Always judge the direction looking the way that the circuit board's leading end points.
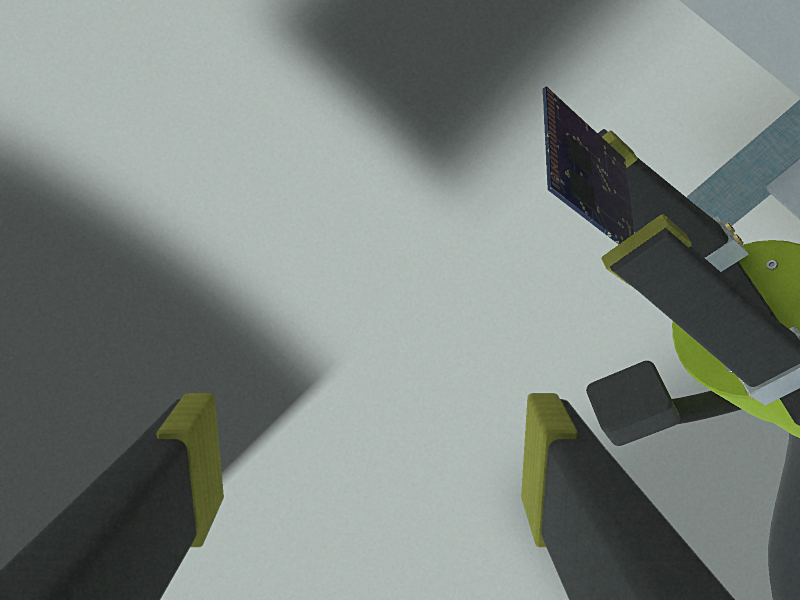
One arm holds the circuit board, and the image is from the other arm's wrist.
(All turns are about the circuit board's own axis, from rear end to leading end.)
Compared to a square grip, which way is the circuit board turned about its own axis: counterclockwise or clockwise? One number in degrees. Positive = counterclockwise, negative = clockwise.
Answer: +18
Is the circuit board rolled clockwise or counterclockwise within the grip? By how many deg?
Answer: 18° counterclockwise
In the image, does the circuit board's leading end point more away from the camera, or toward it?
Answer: toward
